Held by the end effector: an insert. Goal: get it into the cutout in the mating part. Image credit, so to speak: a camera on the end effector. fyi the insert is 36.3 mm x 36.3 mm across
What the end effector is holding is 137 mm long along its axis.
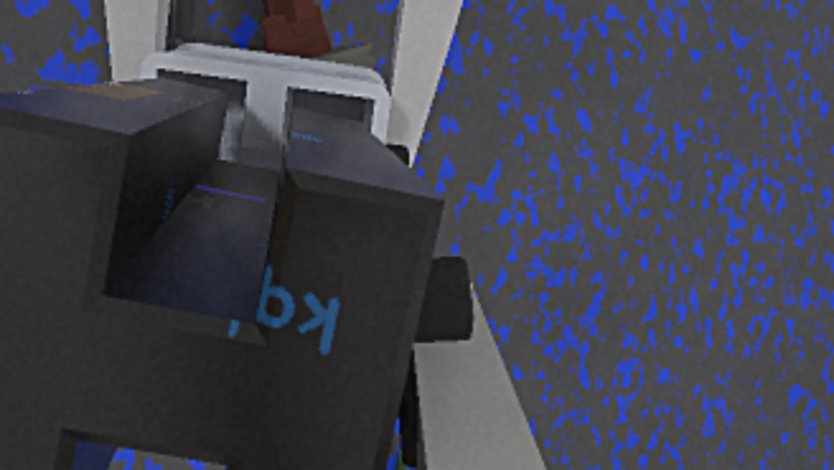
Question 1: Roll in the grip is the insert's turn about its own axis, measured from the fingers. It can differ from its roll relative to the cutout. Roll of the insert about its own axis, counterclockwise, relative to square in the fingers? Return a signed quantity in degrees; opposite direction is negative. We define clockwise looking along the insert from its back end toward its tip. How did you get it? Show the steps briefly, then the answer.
Across its tip, its midline runs from (152, 176) to (332, 213)
Square in the fingers, that would run from (151, 199) to (334, 190)
So it's rolled about 14° clockwise
So: -14
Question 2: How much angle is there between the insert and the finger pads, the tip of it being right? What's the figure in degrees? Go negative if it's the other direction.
-2
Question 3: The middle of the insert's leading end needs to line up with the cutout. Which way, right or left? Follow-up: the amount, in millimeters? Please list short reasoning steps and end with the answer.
Tip at (243, 195), cutout at (255, 191)
Gap along the axis ≈ 3.2 mm
Pushed straight in, it lands at (244, 192)
Its miss has a component of 11.0 px left
Scale that way ≈ 5.31 px/mm
Offset = 11.0 / 5.31 = 2.1 mm
So: Right, 2.1 mm
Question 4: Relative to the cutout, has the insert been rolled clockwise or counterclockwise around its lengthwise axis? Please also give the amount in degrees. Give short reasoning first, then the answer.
Across its tip, its midline runs from (152, 176) to (332, 213)
Matched to the cutout, that would run from (151, 183) to (333, 206)
So it's rolled about 4° clockwise
So: Clockwise, 4°
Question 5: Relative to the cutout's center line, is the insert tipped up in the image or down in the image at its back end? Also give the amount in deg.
Up, 1°
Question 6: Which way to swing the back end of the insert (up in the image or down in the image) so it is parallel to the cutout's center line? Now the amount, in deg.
Down, 1°
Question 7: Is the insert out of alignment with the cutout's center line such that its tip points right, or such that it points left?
Left
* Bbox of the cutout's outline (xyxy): [138, 71, 374, 304]
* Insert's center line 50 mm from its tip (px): (228, 231)
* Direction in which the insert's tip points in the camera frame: [-0.13, -0.20, 0.97]
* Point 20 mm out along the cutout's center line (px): (248, 205)
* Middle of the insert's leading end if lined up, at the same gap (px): (254, 193)
